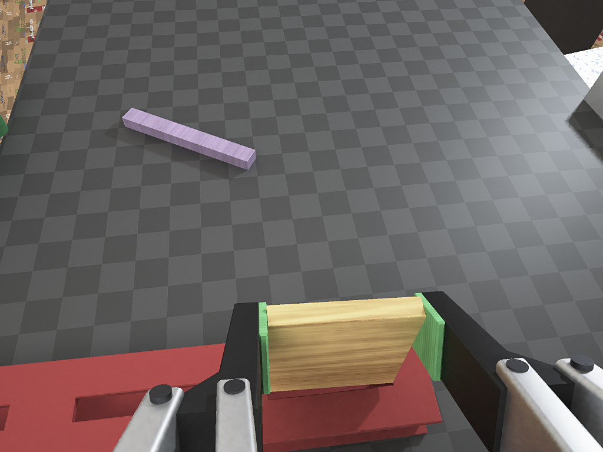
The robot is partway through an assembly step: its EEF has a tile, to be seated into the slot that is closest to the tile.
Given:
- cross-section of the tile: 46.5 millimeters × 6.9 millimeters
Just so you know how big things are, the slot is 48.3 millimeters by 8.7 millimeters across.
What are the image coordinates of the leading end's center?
[330, 378]

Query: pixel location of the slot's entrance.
[329, 380]

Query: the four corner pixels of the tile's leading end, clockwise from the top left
[269, 374], [388, 365], [392, 382], [270, 392]

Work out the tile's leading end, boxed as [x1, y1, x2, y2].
[269, 365, 392, 392]

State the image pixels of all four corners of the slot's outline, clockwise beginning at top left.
[267, 376], [387, 363], [393, 385], [268, 399]

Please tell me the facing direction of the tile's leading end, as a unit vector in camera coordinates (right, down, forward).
[-0.03, 0.64, 0.77]

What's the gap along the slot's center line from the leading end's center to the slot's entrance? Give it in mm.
3.5 mm

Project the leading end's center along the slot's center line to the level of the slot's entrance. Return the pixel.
[330, 381]

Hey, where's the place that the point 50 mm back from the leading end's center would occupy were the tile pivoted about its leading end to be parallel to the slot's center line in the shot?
[346, 327]

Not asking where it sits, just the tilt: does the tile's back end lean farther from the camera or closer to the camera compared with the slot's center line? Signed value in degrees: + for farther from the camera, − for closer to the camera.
5

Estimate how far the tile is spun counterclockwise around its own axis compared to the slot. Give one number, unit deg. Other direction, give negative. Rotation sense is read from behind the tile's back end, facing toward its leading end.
-2

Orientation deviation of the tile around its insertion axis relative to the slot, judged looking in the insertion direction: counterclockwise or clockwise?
clockwise

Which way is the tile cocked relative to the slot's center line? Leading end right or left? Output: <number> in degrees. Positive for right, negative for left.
1
